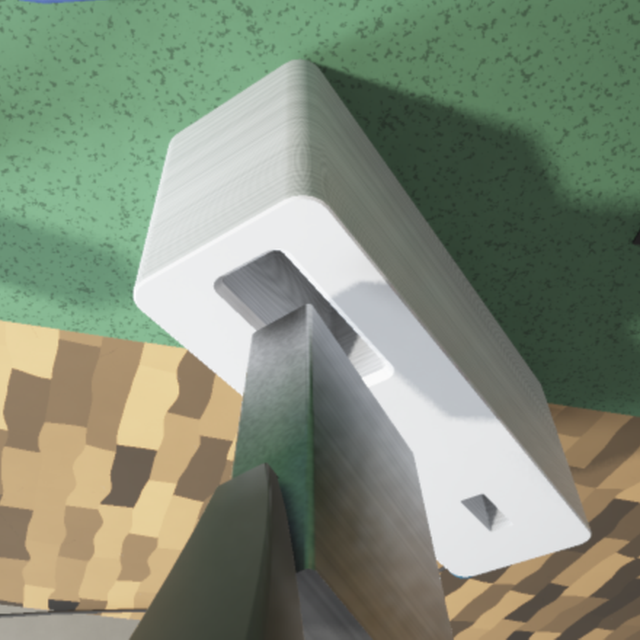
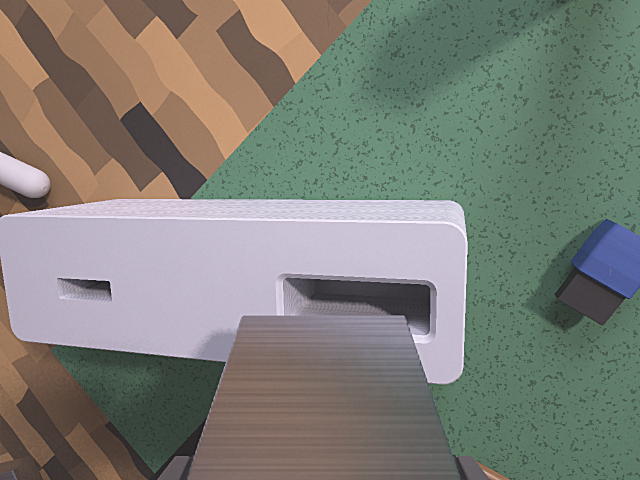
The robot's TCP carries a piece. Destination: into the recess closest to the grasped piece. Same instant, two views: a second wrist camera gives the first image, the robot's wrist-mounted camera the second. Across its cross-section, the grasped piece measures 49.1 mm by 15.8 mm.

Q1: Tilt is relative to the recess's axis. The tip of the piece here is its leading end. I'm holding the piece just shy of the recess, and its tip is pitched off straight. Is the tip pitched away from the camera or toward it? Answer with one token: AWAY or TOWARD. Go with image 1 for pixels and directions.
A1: AWAY
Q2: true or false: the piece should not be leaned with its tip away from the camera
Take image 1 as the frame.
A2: true
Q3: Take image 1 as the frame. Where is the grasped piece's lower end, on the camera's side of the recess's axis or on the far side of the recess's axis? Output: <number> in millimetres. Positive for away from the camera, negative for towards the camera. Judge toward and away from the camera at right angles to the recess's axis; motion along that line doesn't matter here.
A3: 2.2
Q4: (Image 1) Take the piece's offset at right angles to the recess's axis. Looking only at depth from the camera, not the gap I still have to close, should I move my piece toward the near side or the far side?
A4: Toward the near side.
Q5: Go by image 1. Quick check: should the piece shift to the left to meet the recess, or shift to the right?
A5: It should shift to the left.
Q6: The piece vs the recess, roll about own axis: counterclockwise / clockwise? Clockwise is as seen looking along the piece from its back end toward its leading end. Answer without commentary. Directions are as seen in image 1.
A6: Clockwise
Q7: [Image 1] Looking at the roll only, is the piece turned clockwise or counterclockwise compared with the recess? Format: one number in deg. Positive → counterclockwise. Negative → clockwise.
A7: -2.5
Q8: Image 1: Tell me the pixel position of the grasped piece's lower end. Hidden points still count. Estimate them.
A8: (336, 398)
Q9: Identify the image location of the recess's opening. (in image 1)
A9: (309, 331)
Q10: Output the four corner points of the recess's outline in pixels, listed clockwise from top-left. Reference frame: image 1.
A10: (218, 285), (278, 252), (389, 372), (333, 396)
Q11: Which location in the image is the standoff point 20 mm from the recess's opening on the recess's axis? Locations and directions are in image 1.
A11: (310, 394)
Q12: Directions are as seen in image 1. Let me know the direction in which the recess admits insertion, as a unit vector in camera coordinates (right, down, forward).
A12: [-0.02, -0.67, 0.74]
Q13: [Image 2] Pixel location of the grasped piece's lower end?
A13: (323, 338)
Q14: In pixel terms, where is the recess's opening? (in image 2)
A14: (352, 307)
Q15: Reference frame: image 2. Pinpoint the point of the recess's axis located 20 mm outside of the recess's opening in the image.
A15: (338, 328)
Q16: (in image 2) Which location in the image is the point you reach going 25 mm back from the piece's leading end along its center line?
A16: (323, 390)
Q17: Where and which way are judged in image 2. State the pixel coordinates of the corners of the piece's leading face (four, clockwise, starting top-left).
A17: (240, 315), (406, 315), (403, 361), (243, 361)
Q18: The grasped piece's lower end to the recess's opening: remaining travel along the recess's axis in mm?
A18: 19.6 mm
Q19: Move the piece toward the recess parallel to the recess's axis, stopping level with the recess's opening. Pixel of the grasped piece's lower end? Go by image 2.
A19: (338, 317)
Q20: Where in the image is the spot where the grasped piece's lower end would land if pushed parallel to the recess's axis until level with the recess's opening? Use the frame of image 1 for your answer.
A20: (332, 336)
